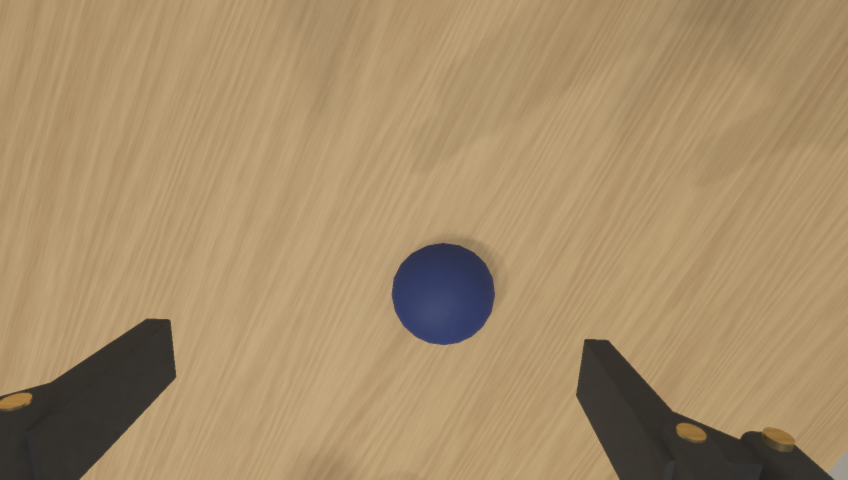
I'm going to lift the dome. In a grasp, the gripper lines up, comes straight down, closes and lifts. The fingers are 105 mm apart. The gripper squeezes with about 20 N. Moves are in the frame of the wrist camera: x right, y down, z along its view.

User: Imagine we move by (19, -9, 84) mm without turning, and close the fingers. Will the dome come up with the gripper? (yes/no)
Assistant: yes

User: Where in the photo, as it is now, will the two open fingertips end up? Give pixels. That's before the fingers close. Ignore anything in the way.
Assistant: (319, 284) and (560, 295)

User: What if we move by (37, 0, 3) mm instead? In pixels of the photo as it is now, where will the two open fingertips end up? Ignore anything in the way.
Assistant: (321, 346) and (716, 364)

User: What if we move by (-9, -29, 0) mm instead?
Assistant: (136, 237) and (543, 256)
